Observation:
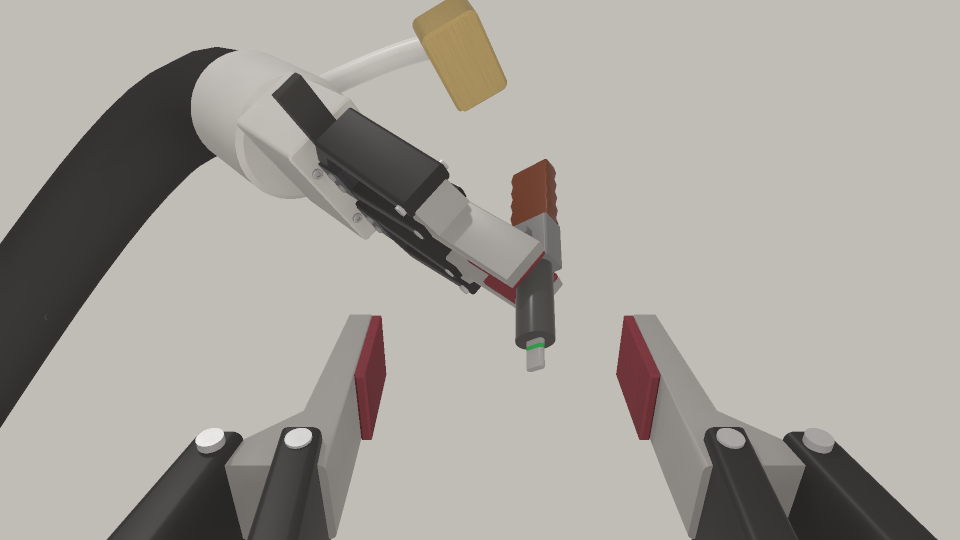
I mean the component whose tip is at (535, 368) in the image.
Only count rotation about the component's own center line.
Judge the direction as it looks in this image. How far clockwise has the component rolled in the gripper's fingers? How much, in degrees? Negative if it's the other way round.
-15.7
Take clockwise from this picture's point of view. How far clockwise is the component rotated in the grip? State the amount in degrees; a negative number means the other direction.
-15.7
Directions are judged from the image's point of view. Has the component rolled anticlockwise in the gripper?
Yes
